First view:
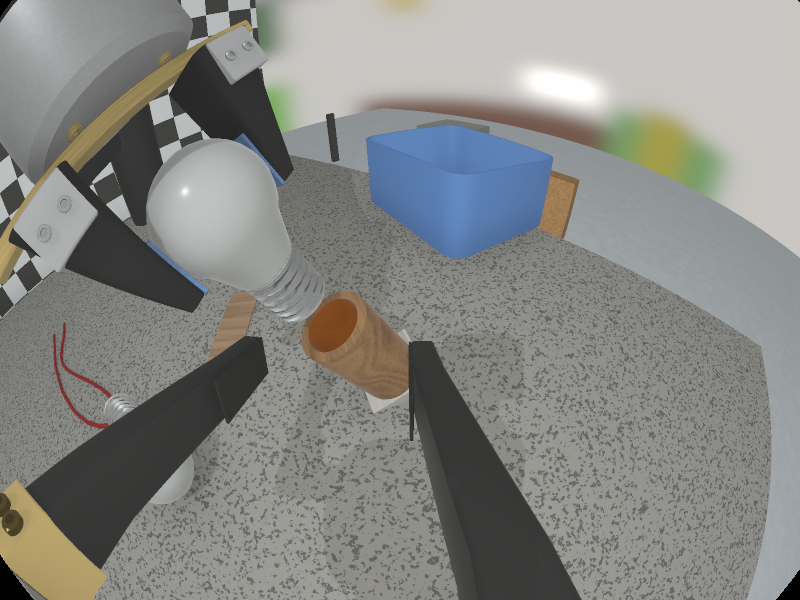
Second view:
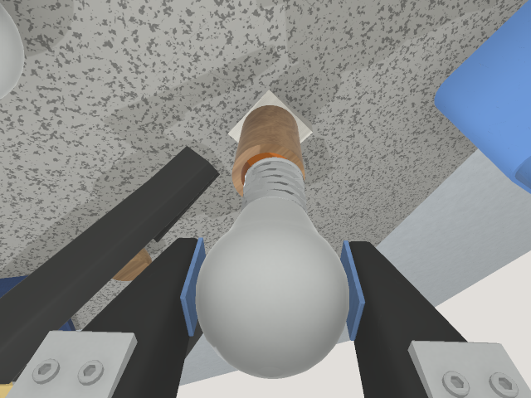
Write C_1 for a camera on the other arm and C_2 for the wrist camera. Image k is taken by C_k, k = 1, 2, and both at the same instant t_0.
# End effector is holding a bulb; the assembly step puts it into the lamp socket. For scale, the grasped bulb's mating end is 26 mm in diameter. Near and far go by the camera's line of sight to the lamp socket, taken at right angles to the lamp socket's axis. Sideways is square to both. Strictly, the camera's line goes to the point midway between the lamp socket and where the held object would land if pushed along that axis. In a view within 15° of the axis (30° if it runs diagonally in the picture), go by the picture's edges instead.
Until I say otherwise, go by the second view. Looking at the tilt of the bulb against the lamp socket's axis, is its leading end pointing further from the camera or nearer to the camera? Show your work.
If it were straight, the bulb would be seen about 31° from end-on
It's seen about 38° from end-on
Its rear end leans 38 - 31 = 7° further from the camera, so its leading end points nearer to the camera
Answer: nearer
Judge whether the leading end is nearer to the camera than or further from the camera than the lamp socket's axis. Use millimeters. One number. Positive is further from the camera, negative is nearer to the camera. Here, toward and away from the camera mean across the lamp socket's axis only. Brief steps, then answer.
The second view: leading end at (274, 180), lamp socket at (268, 177)
The first view: leading end at (301, 298), lamp socket at (331, 324)
Let g be the gap along the axis, d the offset away from the second view's camera, and s the offset to the right in the second view
s ≈ 2.9 mm
In the second view it looks 1.2 mm out along the axis: 0.51 g + 0.86 d - 0.02 s = 1.2
In the first view it looks 17.2 mm out along the axis: 0.76 g - 0.62 d + 0.21 s = 17.2
Solving: g = 15.5 mm, d = -7.7 mm
Answer: -7.7
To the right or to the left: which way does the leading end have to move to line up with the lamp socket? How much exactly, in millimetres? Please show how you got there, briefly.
Leading end at (274, 180), lamp socket at (268, 177)
Gap along the axis ≈ 15.6 mm
Pushed straight in, it lands at (274, 163)
Its miss has a component of 6.0 px to the right
Scale that way ≈ 2.09 px/mm
Offset = 6.0 / 2.09 = 2.9 mm
Answer: left, 2.9 mm
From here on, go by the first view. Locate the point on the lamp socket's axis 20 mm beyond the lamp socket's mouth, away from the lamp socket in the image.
(302, 299)
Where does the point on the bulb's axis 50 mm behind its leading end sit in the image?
(220, 217)
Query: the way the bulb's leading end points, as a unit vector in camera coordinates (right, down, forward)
[0.33, 0.55, 0.77]
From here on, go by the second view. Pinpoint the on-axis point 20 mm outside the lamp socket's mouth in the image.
(267, 201)
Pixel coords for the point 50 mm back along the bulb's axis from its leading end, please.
(272, 279)
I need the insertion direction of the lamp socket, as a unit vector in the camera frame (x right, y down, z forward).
[0.03, -0.57, 0.82]
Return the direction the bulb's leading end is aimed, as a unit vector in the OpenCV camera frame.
[0.04, -0.66, 0.75]
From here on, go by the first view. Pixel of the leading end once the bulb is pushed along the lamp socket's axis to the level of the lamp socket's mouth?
(323, 316)
